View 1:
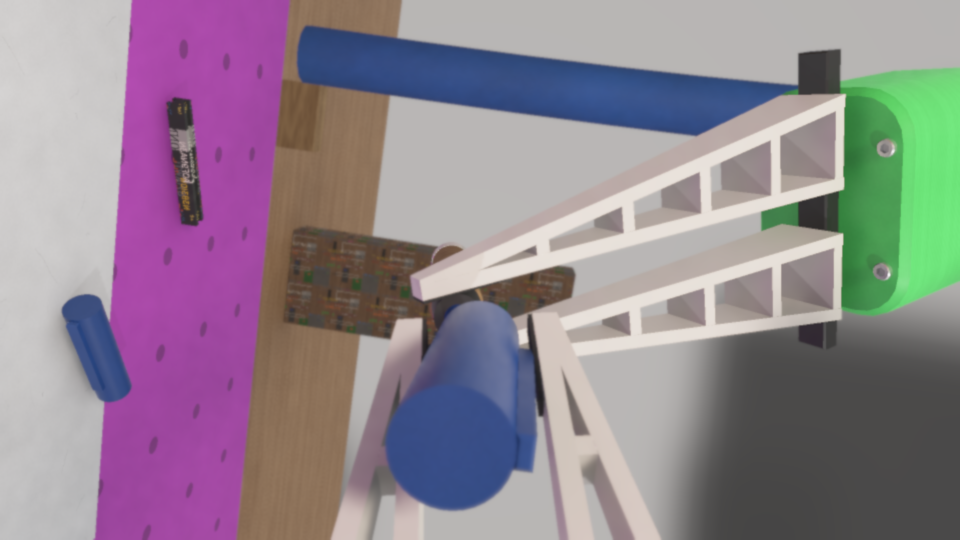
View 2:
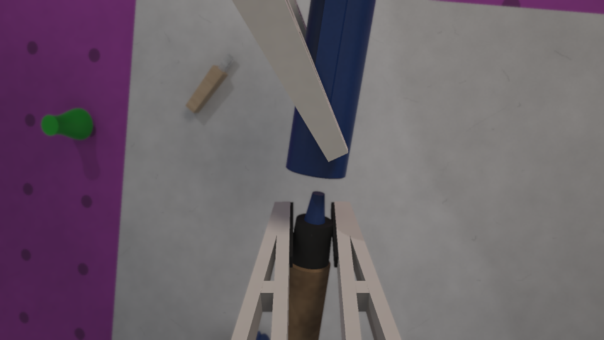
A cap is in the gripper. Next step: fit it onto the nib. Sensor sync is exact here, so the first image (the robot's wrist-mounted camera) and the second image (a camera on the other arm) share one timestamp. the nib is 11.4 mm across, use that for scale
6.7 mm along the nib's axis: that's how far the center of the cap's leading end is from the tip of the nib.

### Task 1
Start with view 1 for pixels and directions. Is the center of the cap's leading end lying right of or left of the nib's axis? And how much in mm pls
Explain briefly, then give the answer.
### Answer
Leading end at [479, 340], nib at [458, 325]
Gap along the axis ≈ 6.7 mm
Pushed straight on, it lands at [477, 332]
Its miss has a component of 18.4 px right
Scale that way ≈ 4.94 px/mm
Offset = 18.4 / 4.94 = 3.7 mm
So: right, 3.7 mm
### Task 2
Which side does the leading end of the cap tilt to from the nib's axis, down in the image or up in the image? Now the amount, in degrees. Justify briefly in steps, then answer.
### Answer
Leading end at [479, 340]
50 mm back along its center line: [455, 431]
If it were straight, that would be at [500, 436]
The difference has a component of 4.5 px up in the image
At about 7.6 px/mm, that's 4.5 / 7.6 = 0.6 mm
Its rear end leans asin(0.6 / 50) = 1° that way, so its leading end points down in the image
So: down, 1°
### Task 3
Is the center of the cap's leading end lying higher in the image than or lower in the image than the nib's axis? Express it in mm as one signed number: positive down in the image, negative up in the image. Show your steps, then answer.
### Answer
Leading end at [479, 340], nib at [458, 325]
Gap along the axis ≈ 6.7 mm
Pushed straight on, it lands at [477, 332]
Its miss has a component of 6.7 px down in the image
Scale that way ≈ 4.84 px/mm
Offset = 6.7 / 4.84 = 1.4 mm
So: 1.4
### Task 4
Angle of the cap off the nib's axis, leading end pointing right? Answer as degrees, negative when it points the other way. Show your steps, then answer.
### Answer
Leading end at [479, 340]
50 mm back along its center line: [455, 431]
If it were straight, that would be at [500, 436]
The difference has a component of 45.1 px left
At about 7.94 px/mm, that's 45.1 / 7.94 = 5.7 mm
Its rear end leans asin(5.7 / 50) = 7° that way, so its leading end points right
So: 7
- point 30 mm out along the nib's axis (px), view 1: [463, 367]
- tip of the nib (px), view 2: [318, 193]
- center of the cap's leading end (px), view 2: [315, 172]
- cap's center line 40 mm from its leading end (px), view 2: [341, 11]
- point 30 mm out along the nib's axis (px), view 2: [334, 80]
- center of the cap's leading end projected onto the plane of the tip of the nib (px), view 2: [312, 196]
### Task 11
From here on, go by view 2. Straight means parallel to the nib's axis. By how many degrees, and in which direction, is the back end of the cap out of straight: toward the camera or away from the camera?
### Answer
6°, away from the camera
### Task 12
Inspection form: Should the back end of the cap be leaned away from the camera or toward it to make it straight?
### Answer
The back end should be leaned 6° toward the camera.
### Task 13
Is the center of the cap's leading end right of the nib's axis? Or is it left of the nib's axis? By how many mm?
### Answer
left, 1.6 mm
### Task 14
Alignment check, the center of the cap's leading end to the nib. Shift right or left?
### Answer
right
